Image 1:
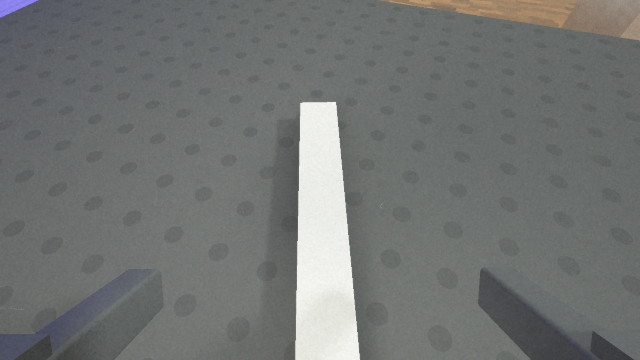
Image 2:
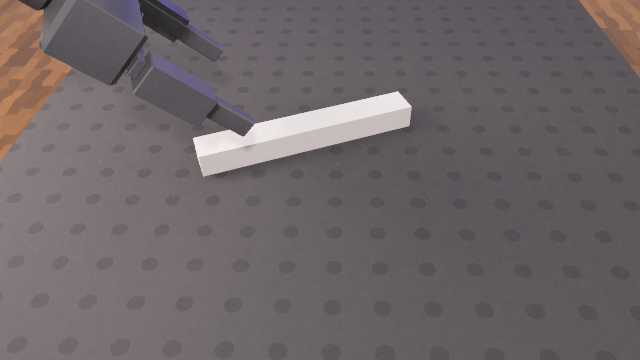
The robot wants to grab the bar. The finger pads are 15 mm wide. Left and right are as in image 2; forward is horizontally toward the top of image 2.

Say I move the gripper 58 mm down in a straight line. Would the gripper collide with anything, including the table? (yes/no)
no
